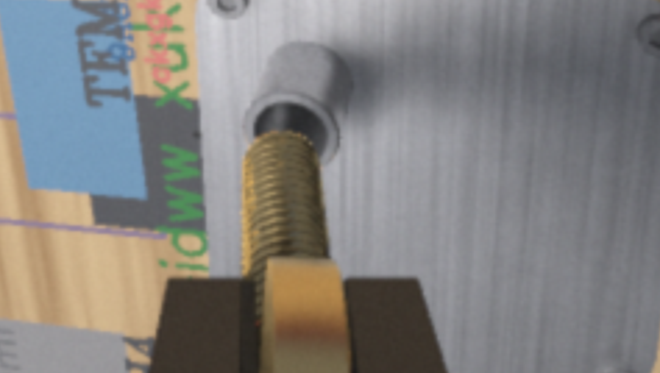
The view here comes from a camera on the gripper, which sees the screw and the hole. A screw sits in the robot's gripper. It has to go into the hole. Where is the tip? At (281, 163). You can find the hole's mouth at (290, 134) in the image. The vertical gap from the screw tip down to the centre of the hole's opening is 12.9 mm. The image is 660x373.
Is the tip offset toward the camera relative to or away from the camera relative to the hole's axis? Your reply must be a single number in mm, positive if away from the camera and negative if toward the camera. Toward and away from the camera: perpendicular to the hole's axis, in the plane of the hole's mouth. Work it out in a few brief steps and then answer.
Tip at (281, 163), hole at (290, 134)
Gap along the axis ≈ 12.9 mm
Pushed straight in, it lands at (299, 105)
Its miss has a component of 29.9 px toward the camera
Scale that way ≈ 6.01 px/mm
Offset = 29.9 / 6.01 = 5.0 mm
=> -5.0
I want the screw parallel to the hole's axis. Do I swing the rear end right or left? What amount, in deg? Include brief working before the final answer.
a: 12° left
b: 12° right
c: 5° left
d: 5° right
Tip at (281, 163)
30 mm back along its center line: (290, 341)
If it were straight, that would be at (223, 346)
The difference has a component of 63.0 px right
At about 10.17 px/mm, that's 63.0 / 10.17 = 6.2 mm
Its rear end leans asin(6.2 / 30) = 12° that way, so its tip points left
=> a
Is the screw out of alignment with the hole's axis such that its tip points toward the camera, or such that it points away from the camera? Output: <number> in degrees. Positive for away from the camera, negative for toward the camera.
6
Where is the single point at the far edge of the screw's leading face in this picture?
(272, 194)
